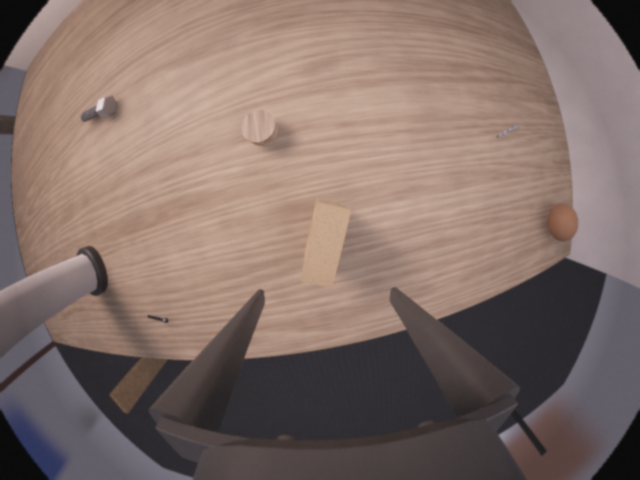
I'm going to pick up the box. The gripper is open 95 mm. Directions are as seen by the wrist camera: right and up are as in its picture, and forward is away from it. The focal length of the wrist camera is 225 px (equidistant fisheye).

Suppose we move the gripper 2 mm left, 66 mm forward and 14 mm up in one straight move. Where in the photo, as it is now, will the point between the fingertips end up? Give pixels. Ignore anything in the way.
[324, 267]

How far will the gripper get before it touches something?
All the way

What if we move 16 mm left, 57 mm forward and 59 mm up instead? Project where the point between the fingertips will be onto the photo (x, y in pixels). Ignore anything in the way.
[310, 222]

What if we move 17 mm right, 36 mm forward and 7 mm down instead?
[345, 294]

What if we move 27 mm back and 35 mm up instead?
[330, 252]

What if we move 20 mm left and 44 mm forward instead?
[305, 285]
